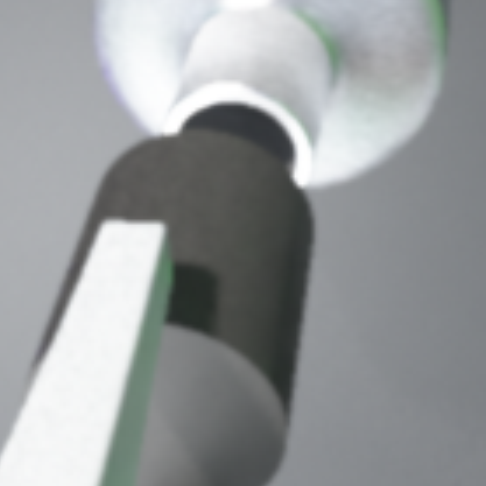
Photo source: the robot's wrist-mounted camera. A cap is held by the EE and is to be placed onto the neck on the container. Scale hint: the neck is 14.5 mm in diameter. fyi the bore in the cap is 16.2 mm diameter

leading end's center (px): (205, 223)
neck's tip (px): (236, 154)
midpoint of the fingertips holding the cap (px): (154, 364)
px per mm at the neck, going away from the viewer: 8.9
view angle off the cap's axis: 34.4°
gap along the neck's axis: 13 mm
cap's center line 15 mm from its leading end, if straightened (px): (171, 334)
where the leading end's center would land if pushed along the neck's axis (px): (230, 141)
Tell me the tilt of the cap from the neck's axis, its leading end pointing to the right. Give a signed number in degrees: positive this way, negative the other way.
-1.8
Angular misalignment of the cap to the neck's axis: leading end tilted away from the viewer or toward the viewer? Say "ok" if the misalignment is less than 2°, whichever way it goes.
away
